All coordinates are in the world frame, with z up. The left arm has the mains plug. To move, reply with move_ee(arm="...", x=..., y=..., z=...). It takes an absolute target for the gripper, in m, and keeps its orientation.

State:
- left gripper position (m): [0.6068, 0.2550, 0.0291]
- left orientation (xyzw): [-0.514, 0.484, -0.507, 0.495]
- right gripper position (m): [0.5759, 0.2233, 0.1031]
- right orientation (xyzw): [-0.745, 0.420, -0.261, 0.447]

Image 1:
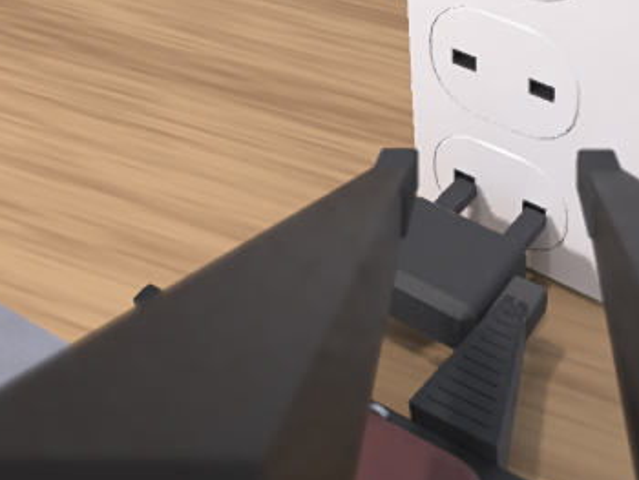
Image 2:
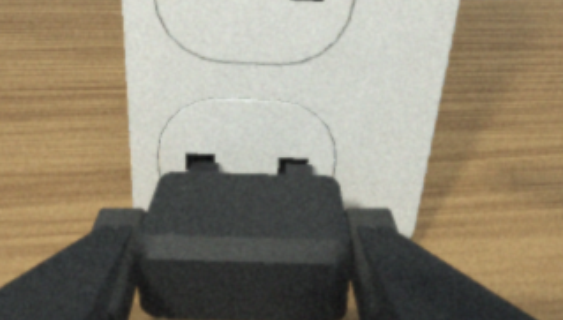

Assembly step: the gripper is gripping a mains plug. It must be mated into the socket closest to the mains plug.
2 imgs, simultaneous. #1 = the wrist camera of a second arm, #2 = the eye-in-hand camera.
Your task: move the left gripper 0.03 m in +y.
move_ee(arm="left", x=0.6068, y=0.2850, z=0.0291)
